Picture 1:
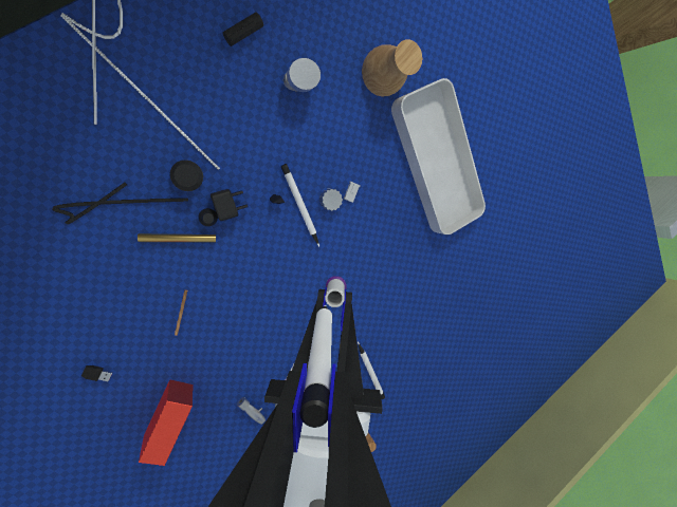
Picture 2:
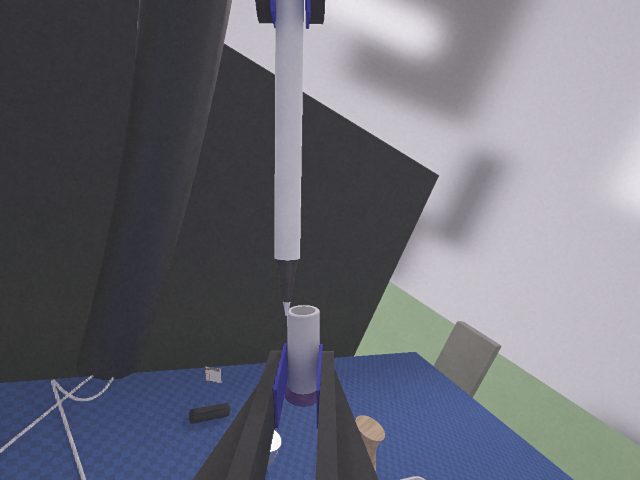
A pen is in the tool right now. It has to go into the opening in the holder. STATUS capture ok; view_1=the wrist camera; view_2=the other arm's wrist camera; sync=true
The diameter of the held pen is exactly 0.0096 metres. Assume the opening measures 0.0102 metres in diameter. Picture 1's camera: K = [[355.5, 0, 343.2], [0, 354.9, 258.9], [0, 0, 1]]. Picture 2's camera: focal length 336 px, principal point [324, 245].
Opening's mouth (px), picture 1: [334, 298]
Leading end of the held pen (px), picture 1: [325, 306]
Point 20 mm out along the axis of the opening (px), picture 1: [334, 306]
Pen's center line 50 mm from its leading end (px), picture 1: [322, 330]
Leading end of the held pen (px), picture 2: [286, 315]
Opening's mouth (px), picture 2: [303, 310]
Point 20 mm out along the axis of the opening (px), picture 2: [302, 262]
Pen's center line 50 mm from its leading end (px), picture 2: [287, 185]
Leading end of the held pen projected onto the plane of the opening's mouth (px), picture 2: [286, 315]
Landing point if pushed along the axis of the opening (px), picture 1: [325, 305]

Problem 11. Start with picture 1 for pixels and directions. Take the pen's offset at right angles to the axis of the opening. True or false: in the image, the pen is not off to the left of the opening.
False

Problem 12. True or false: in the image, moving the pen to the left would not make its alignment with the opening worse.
False

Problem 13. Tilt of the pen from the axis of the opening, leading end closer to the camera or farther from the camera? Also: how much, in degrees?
Farther, 1°

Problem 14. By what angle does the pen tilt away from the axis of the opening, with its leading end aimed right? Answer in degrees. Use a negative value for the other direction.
-1

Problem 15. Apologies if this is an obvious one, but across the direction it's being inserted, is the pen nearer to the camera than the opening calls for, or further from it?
further

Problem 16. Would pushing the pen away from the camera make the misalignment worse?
Yes
